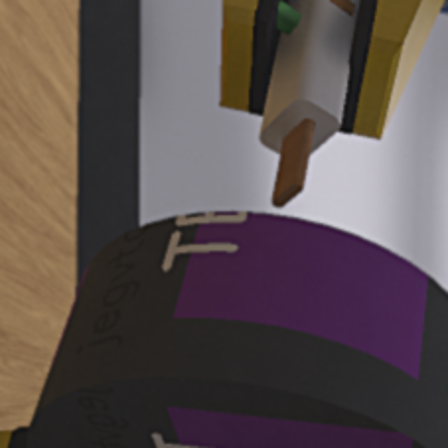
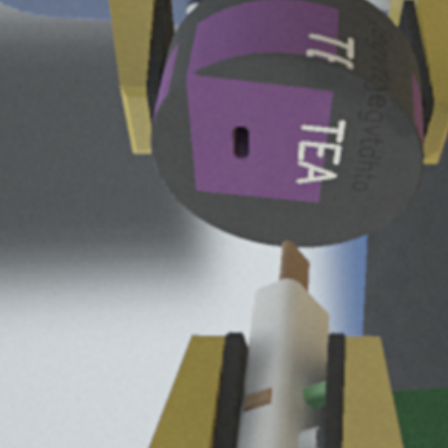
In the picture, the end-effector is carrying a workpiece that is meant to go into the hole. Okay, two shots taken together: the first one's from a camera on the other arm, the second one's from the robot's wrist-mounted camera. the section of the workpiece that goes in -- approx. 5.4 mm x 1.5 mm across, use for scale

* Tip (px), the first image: (286, 196)
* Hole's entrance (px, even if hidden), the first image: (347, 331)
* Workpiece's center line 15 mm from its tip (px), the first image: (306, 89)
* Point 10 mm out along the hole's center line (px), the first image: (359, 250)
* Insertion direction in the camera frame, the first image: [-0.12, 0.86, -0.50]
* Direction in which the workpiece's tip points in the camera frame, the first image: [-0.12, 0.91, -0.40]
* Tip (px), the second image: (296, 253)
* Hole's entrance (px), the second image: (241, 143)
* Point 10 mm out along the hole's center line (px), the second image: (234, 198)
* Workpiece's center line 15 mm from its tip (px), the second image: (289, 348)
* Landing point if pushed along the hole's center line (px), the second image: (303, 155)
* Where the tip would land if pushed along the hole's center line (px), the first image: (258, 328)

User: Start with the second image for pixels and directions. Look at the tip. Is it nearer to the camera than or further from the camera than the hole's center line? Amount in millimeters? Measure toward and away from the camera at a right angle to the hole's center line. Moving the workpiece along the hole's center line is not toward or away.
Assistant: Further, 0.7 mm

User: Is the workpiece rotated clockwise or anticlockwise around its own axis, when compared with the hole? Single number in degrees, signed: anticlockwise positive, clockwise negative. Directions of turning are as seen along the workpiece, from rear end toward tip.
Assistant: 37

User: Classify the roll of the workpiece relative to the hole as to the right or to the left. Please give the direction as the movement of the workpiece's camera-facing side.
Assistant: Left

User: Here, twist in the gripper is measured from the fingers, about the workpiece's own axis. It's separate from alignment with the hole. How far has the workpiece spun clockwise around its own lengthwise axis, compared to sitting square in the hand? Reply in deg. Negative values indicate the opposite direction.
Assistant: -29

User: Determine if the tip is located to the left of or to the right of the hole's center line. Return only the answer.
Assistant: Right

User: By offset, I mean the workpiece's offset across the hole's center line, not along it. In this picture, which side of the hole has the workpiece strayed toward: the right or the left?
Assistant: It has strayed toward the right.

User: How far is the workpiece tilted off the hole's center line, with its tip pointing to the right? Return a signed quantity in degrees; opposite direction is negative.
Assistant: 0

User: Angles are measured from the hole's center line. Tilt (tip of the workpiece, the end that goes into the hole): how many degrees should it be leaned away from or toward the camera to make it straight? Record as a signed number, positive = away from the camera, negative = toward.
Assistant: -6°

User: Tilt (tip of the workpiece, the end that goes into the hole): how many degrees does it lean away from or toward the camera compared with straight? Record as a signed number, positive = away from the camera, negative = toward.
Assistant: 6°
